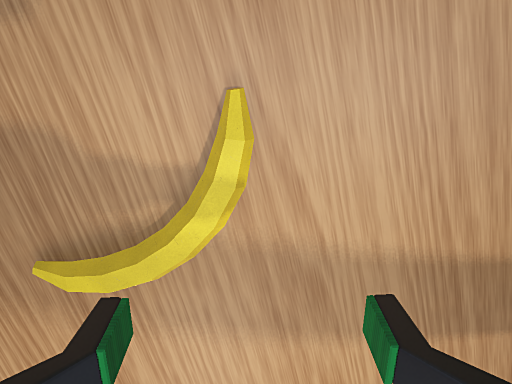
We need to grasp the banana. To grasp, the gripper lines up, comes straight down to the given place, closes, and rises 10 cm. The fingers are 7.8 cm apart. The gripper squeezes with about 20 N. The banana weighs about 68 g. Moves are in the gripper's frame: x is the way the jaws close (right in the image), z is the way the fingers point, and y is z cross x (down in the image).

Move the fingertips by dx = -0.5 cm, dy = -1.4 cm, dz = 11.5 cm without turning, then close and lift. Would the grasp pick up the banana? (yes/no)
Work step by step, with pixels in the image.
Open fingertips: [174, 170] and [305, 169]
Their height above the table: 0.6 cm
Way in: clear.
The fingers overlap it by 1.7 cm from their tips.
Width at the pads: 3.2 cm
Once gripped, the pads press on it about 5° from head-on.
Weight: about 68 g
Center of mass: [166, 229], 5.1 cm horizontally from the middle of where it's gripped
The pads can hold that.
Answer: yes

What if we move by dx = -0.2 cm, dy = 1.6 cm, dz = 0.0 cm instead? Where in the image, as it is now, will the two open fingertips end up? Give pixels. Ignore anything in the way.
[131, 353] and [354, 350]

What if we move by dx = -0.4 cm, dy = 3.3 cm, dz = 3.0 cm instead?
[149, 333] and [327, 331]
